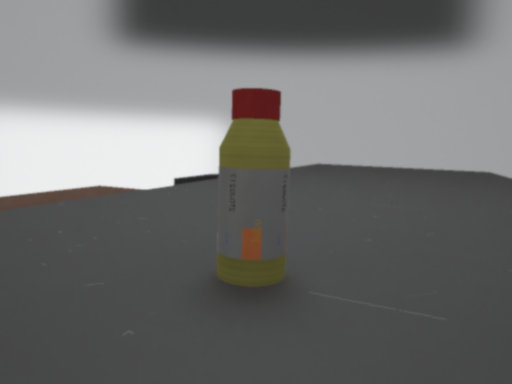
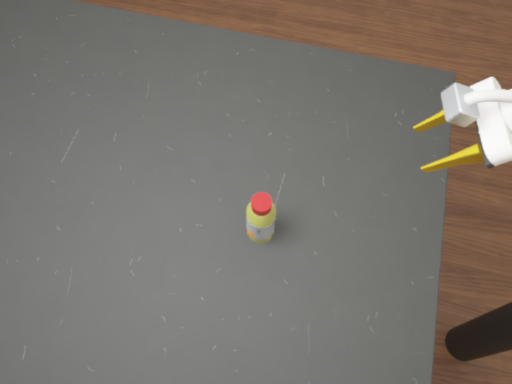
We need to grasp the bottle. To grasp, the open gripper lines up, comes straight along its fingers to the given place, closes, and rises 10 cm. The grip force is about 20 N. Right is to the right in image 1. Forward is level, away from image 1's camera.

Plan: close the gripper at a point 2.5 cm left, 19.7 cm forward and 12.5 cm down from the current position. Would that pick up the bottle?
No.
